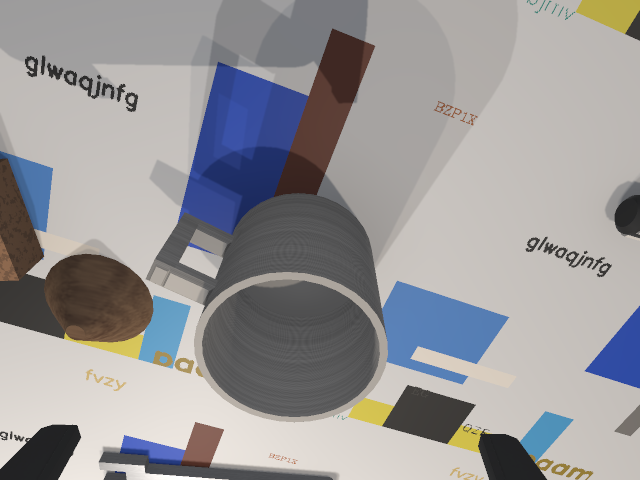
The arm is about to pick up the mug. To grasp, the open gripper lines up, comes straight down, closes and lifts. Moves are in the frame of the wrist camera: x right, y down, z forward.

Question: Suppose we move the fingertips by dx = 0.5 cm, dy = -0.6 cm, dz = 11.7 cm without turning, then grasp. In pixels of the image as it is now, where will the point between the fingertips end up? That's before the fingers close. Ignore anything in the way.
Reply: (308, 326)

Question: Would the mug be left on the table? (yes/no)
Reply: no

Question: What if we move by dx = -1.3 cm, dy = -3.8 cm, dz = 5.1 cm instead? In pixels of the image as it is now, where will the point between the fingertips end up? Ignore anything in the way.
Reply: (254, 270)

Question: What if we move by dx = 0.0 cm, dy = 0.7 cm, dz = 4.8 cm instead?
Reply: (290, 397)

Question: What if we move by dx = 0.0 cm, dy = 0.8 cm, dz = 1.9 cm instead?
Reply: (283, 435)
